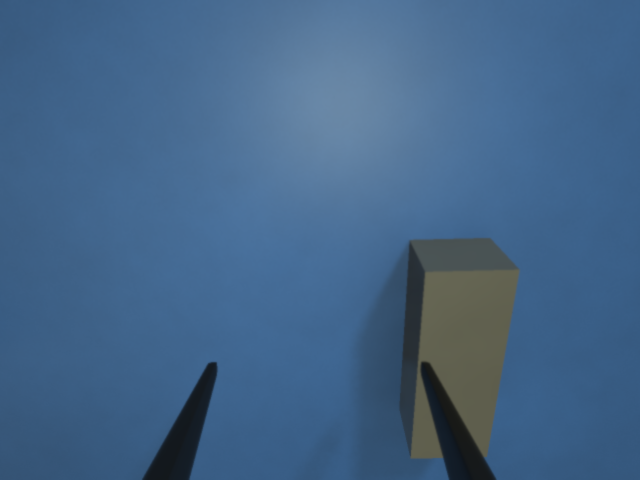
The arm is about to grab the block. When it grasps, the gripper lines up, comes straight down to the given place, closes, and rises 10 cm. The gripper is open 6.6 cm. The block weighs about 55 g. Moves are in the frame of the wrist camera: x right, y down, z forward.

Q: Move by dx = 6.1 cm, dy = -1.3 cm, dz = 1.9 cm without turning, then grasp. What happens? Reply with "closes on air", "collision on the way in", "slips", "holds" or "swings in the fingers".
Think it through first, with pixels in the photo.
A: Open fingertips: (394, 314) and (573, 313)
Their height above the table: 1.0 cm
Way in: clear.
The fingers overlap it by 1.6 cm from their tips.
Width at the pads: 3.0 cm
Once gripped, the pads press on it about 5° from head-on.
Weight: about 55 g
Center of mass: (449, 351), 1.5 cm horizontally from the middle of where it's gripped
The pads can hold that.
Answer: holds

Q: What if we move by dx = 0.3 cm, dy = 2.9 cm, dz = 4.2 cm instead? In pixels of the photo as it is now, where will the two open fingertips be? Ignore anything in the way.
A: (248, 406) and (405, 405)

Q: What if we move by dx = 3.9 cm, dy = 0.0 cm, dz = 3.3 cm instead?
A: (334, 342) and (499, 341)

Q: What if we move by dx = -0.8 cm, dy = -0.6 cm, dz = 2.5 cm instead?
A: (210, 331) and (383, 330)

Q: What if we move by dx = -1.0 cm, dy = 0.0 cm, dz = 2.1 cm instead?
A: (204, 349) and (381, 349)

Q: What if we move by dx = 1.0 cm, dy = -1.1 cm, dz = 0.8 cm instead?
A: (251, 328) and (443, 328)
